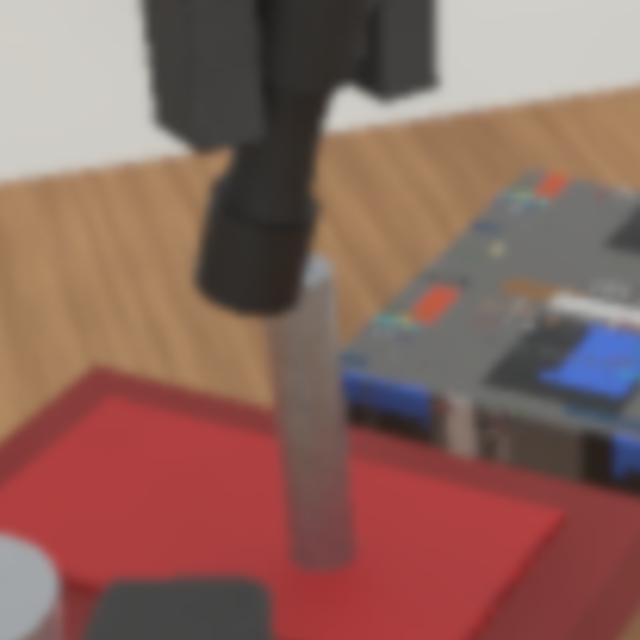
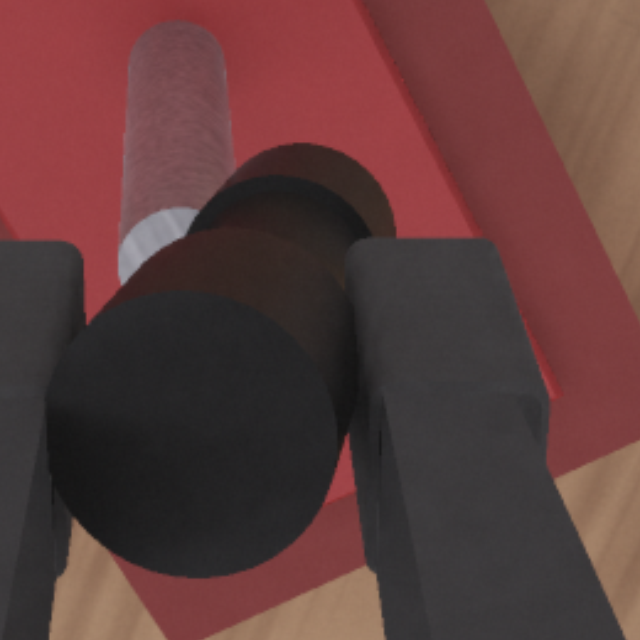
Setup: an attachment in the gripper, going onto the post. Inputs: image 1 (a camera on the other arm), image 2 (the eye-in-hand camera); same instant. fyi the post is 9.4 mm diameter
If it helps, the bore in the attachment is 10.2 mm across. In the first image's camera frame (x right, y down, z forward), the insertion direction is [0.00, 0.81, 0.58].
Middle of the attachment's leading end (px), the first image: (246,288)
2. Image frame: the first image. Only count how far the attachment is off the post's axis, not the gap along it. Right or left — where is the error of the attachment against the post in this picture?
Left
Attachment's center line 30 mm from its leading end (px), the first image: (292,73)
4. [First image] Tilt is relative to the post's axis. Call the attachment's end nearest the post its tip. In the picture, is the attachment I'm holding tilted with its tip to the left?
Yes
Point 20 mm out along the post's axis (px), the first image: (280,125)
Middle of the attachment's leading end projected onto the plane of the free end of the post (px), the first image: (248,301)
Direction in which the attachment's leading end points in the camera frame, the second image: [0.14, -0.18, 0.97]
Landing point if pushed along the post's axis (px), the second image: (301,223)
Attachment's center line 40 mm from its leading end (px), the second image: (208,400)
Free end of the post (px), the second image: (181,265)
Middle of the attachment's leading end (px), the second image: (303,234)
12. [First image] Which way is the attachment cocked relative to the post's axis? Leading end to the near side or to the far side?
Far side
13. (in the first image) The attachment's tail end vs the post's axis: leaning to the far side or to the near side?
Near side
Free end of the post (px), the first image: (295,270)
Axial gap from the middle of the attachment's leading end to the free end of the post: 2 mm
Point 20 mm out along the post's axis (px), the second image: (184,400)
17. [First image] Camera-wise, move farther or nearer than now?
Farther
